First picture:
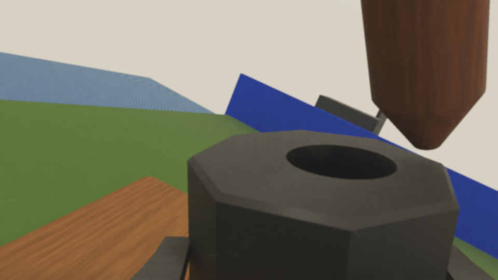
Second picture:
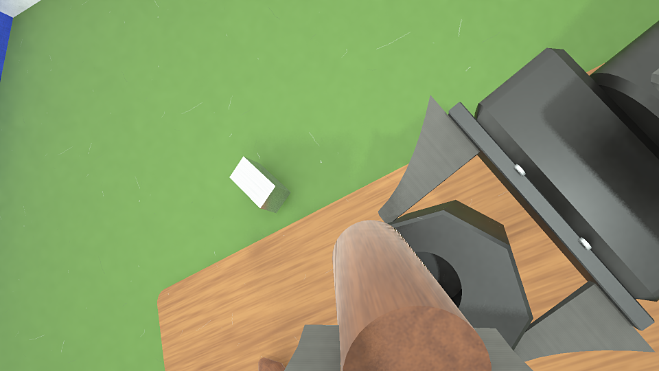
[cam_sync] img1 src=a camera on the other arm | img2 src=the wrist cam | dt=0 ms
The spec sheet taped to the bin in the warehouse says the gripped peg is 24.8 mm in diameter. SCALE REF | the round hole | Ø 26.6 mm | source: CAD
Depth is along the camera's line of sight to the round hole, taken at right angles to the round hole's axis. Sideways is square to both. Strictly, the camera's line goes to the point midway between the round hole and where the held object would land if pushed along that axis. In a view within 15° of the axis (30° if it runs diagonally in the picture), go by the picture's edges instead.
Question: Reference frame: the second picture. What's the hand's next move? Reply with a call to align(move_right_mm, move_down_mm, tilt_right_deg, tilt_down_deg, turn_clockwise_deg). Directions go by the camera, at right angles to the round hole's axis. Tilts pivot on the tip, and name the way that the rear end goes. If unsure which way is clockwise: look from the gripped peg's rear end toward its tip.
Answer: align(19.5, 14.6, -19, -5, 0)
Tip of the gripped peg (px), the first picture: (426, 143)
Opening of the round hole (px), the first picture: (339, 159)
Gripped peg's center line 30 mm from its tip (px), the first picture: (422, 28)
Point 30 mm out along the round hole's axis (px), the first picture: (352, 33)
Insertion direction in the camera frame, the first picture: [-0.03, 0.96, 0.27]
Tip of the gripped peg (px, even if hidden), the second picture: (366, 246)
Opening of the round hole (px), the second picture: (422, 289)
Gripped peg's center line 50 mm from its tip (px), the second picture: (384, 294)
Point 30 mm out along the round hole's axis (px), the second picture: (409, 313)
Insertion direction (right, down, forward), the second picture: [0.32, -0.02, 0.95]
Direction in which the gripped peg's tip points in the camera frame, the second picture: [-0.02, -0.11, 0.99]
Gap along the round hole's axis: 0.0033 m
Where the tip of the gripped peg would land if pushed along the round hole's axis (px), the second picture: (368, 245)
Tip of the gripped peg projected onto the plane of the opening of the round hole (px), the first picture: (424, 155)

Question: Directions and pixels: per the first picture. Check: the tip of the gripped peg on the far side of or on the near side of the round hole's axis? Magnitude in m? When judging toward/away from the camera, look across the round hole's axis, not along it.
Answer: Far side, 0.0139 m

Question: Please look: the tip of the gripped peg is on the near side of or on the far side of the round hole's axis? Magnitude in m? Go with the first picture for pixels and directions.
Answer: Far side, 0.0139 m

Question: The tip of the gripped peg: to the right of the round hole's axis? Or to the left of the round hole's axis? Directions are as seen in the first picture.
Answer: Right

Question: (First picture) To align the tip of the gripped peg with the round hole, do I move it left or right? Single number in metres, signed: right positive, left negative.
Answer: -0.0200
